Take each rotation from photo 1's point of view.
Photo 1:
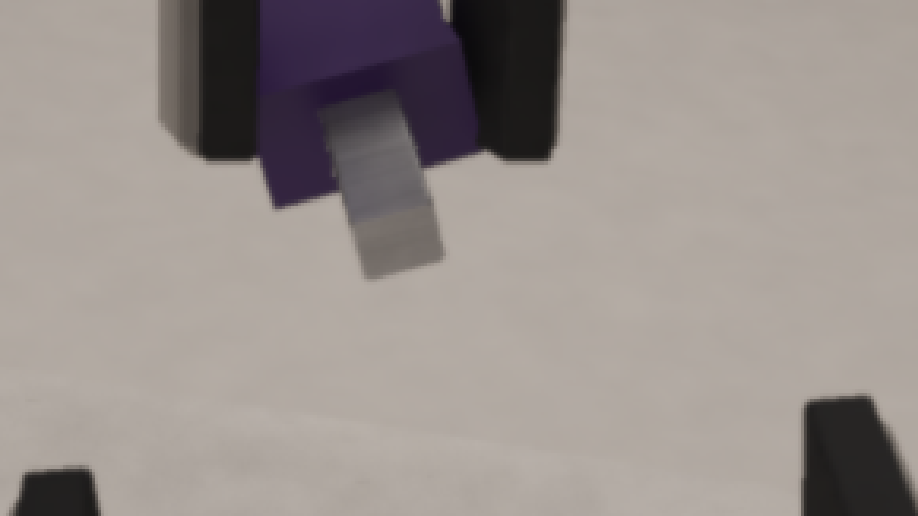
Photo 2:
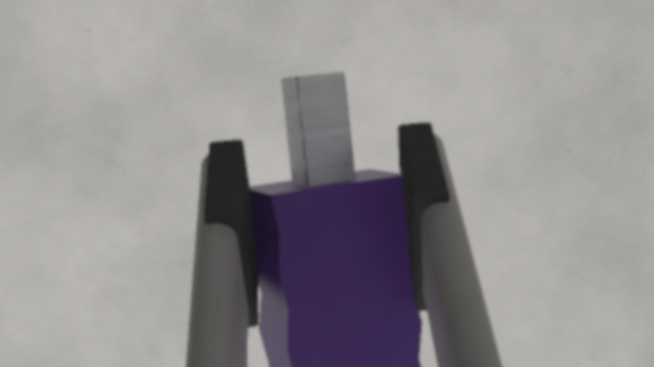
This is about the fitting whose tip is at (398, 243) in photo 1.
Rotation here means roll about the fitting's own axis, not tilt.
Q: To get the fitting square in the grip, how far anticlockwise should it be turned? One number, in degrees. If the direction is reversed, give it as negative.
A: -20
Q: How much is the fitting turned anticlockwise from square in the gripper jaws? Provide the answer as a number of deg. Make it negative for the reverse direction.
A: 20
